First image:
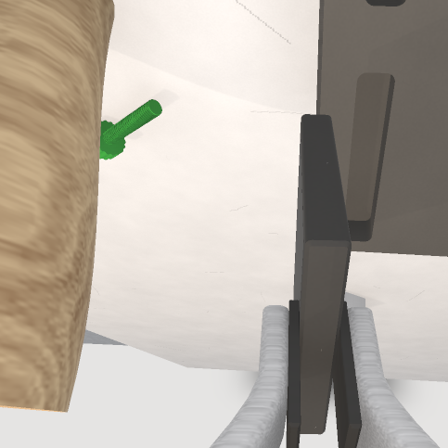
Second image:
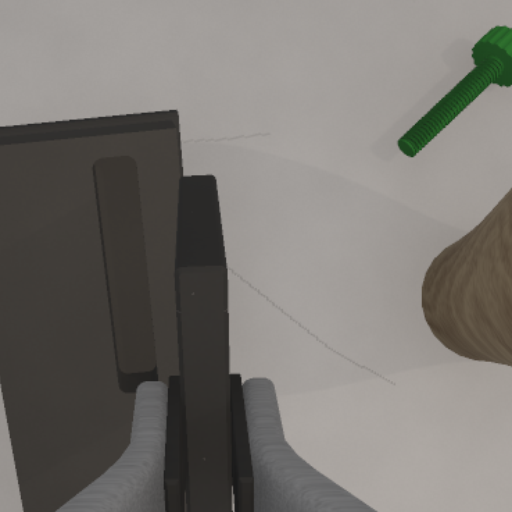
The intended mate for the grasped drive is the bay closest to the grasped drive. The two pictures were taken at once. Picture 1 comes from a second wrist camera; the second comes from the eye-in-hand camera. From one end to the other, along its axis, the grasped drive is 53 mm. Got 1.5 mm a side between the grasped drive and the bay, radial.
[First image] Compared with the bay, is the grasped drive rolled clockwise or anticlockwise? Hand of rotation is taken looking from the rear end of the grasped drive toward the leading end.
Clockwise
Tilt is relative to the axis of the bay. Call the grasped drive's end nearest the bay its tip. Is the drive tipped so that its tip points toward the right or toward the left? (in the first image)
Its tip points toward the left.
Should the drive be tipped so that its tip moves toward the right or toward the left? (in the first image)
Its tip should move toward the right.
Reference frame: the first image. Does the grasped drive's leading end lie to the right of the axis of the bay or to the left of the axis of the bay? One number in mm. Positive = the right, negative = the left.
-17
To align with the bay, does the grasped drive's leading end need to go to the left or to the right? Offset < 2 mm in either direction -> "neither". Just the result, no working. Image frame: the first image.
Right
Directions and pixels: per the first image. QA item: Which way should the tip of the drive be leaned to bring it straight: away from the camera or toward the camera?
The tip should be leaned 3.6° toward the camera.
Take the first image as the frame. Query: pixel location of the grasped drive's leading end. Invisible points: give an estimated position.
(309, 212)
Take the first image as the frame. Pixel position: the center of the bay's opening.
(365, 169)
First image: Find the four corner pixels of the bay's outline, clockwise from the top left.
(357, 72), (396, 73), (371, 241), (342, 240)
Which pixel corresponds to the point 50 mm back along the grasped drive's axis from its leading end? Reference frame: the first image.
(316, 347)
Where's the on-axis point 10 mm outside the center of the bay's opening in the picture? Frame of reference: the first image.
(366, 186)
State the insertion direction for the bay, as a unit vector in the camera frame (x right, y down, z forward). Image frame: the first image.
[0.09, -0.69, 0.72]
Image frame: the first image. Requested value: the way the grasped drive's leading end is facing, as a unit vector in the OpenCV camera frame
[0.00, -0.64, 0.77]
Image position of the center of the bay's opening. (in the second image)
(127, 281)
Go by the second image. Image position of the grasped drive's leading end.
(202, 306)
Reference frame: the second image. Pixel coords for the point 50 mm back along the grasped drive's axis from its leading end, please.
(206, 432)
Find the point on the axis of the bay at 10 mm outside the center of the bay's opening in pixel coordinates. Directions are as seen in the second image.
(127, 294)
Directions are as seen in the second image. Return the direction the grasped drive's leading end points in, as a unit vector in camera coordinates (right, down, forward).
[0.04, -0.41, 0.91]
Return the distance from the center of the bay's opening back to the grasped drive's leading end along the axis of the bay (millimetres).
24 mm
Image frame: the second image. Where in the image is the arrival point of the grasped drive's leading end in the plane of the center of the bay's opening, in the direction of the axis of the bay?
(192, 273)
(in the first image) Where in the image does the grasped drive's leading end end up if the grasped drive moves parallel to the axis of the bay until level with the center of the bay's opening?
(314, 167)
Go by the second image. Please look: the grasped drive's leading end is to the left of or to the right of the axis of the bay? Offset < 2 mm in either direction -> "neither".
Right
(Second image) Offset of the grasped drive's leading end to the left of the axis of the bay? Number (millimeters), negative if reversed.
-17
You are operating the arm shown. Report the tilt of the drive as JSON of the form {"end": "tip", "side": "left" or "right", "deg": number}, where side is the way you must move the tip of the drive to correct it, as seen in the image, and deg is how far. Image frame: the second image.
{"end": "tip", "side": "left", "deg": 5.4}
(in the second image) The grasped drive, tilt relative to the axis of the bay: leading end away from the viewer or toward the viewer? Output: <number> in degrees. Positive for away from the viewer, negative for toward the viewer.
-3.5
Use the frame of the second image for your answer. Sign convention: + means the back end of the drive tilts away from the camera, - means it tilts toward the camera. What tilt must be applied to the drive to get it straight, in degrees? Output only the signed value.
-3.5
